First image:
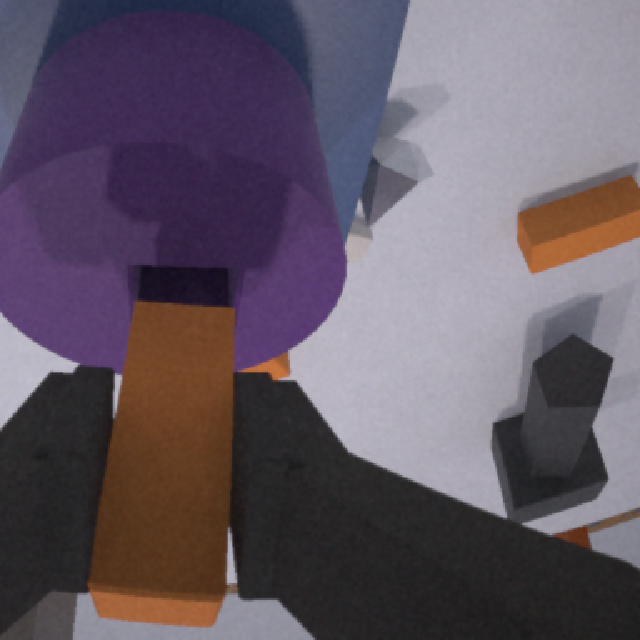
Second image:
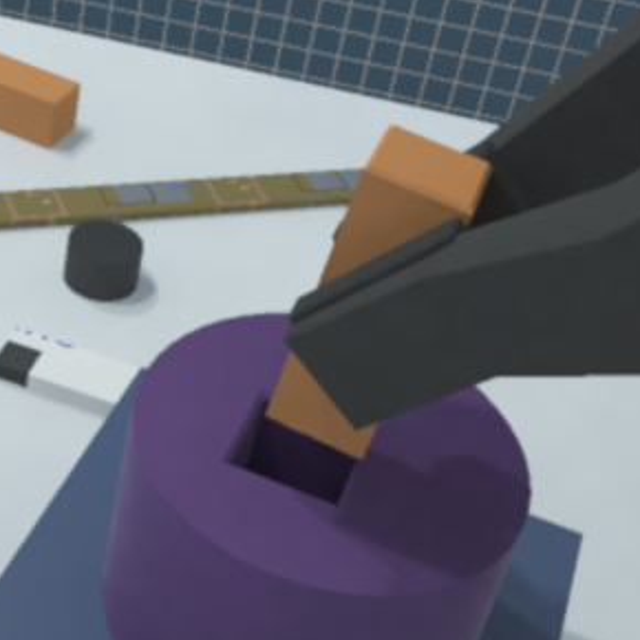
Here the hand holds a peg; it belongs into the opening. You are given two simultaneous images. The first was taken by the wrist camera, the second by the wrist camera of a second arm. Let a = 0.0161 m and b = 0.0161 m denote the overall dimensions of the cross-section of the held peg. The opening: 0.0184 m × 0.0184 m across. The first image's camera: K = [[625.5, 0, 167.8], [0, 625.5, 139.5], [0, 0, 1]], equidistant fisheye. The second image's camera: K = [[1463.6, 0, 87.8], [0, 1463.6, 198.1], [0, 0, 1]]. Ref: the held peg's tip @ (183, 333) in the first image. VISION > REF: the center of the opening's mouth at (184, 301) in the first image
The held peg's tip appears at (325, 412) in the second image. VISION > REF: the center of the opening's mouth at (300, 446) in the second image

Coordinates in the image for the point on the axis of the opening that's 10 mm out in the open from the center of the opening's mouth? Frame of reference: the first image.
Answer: (183, 347)

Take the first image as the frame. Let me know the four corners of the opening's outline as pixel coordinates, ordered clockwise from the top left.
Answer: (132, 268), (239, 271), (230, 331), (135, 328)

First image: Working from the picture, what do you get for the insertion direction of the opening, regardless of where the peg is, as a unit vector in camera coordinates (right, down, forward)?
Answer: [0.04, -0.62, 0.78]

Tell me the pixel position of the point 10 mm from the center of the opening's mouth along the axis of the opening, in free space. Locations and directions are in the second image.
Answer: (312, 400)

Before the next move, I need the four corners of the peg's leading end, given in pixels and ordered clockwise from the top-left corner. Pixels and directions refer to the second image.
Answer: (296, 369), (378, 406), (356, 458), (270, 417)

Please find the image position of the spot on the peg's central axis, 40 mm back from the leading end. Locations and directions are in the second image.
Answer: (410, 210)

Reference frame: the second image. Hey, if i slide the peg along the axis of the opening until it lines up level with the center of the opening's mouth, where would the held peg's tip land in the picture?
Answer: (314, 451)

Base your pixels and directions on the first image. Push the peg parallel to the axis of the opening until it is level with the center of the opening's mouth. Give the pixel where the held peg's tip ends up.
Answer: (184, 293)

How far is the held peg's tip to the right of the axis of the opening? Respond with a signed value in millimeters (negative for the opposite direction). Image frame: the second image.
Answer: 2.5

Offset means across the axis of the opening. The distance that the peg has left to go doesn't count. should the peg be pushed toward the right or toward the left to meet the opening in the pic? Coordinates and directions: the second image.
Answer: toward the left

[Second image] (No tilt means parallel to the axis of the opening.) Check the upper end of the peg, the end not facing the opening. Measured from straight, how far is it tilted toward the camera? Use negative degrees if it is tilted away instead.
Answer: -2°

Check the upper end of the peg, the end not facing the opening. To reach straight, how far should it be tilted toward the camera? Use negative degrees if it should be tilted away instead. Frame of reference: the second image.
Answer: 2°

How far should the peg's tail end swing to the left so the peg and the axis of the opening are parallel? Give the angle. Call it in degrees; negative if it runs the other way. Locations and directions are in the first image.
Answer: -3

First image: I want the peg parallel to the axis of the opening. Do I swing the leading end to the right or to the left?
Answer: Left
